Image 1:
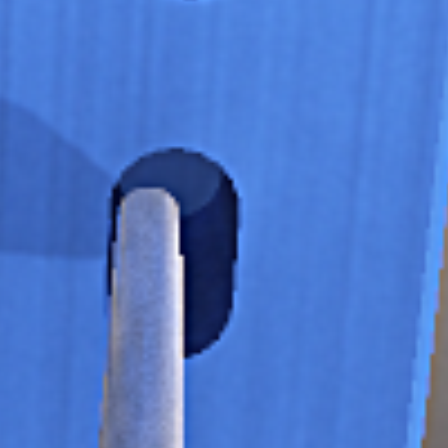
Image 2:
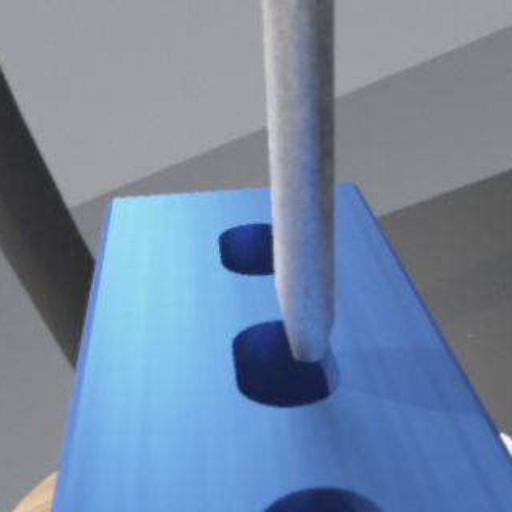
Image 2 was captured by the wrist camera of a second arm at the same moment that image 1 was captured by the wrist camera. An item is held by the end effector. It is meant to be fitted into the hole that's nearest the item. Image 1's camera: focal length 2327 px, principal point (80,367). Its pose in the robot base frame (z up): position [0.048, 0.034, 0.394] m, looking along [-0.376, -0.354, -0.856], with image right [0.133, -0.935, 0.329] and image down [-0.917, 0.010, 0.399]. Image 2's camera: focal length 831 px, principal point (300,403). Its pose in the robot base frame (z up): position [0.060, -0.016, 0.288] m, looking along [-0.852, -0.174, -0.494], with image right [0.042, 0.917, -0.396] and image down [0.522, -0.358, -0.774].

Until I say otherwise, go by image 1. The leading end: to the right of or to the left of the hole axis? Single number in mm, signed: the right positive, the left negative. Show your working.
Leading end at (146,245), hole at (171,256)
Gap along the axis ≈ 2.3 mm
Pushed straight in, it lands at (147,235)
Its miss has a component of 24.8 px to the left
Scale that way ≈ 14.43 px/mm
Offset = 24.8 / 14.43 = 1.7 mm
=> -1.7

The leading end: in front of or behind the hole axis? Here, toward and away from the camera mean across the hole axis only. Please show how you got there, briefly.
Image 1: leading end at (146,245), hole at (171,256)
Image 2: leading end at (305,343), hole at (284,360)
Let g be the gap along the axis, d the offset away from image 1's camera, and s the offset to the right in image 1
s ≈ -1.7 mm
In image 1 it looks -0.7 mm out along the axis: 0.3 g + 0.95 d + 0.02 s = -0.7
In image 2 it looks 1.4 mm out along the axis: 0.86 g + 0.5 d - 0.07 s = 1.4
Solving: g = 2.3 mm, d = -1.4 mm
=> in front

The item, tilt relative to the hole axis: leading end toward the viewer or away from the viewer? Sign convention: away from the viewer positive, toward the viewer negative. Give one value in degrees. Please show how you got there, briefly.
Leading end at (146,245)
30 mm back along its center line: (140,405)
If it were straight, that would be at (141,404)
The difference has a component of 1.2 px away from the viewer
At about 16.58 px/mm, that's 1.2 / 16.58 = 0.1 mm
Its rear end leans asin(0.1 / 30) = 0° that way
=> 0

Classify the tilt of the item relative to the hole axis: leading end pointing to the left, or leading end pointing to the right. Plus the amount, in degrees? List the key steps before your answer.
Leading end at (146,245)
30 mm back along its center line: (140,405)
If it were straight, that would be at (141,404)
The difference has a component of 1.3 px to the left
At about 17.79 px/mm, that's 1.3 / 17.79 = 0.1 mm
Its rear end leans asin(0.1 / 30) = 0° that way
=> 0°

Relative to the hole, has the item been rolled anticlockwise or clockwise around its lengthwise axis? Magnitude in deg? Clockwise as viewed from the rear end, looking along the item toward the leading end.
0°

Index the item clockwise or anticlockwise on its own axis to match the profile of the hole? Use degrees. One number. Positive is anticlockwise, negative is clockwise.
0

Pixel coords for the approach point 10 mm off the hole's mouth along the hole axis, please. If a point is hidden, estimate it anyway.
(171,302)

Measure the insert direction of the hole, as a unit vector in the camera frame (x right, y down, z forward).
[0.04, -0.35, 0.94]

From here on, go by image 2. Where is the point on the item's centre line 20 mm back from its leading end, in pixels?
(299,103)

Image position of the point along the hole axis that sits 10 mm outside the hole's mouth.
(279,255)

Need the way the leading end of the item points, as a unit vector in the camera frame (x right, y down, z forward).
[0.03, 0.84, 0.55]

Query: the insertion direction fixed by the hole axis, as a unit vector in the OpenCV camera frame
[0.03, 0.84, 0.55]

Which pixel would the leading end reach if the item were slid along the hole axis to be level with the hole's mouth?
(306,366)

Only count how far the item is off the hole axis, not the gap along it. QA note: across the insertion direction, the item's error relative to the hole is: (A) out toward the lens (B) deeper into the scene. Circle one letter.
A

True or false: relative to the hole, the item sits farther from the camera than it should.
False
